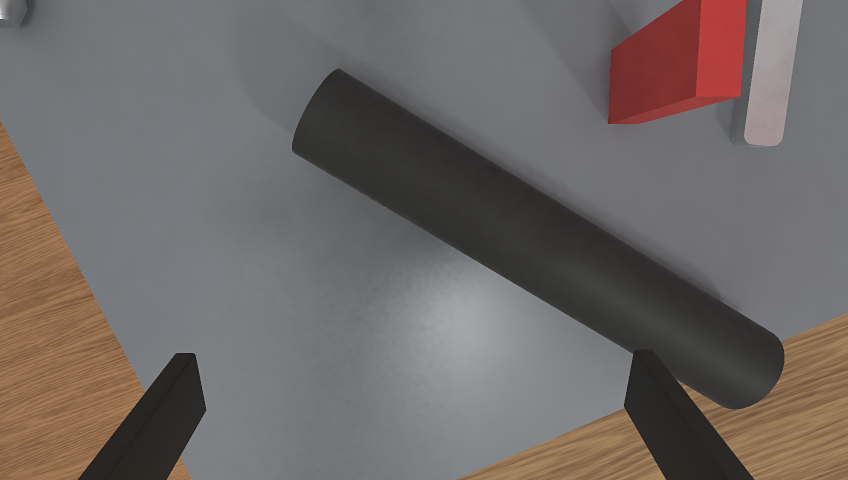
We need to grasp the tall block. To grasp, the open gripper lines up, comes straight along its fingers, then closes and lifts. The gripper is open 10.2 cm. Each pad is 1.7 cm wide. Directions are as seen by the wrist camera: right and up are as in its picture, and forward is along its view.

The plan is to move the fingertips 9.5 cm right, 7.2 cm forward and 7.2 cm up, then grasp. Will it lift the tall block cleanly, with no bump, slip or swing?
No

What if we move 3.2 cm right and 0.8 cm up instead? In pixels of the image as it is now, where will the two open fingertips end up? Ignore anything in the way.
[337, 345] and [759, 342]

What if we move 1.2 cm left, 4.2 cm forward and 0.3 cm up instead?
[222, 335] and [537, 333]

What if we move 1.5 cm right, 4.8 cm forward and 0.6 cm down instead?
[312, 357] and [614, 355]

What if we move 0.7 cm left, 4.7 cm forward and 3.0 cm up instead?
[245, 251] and [550, 250]
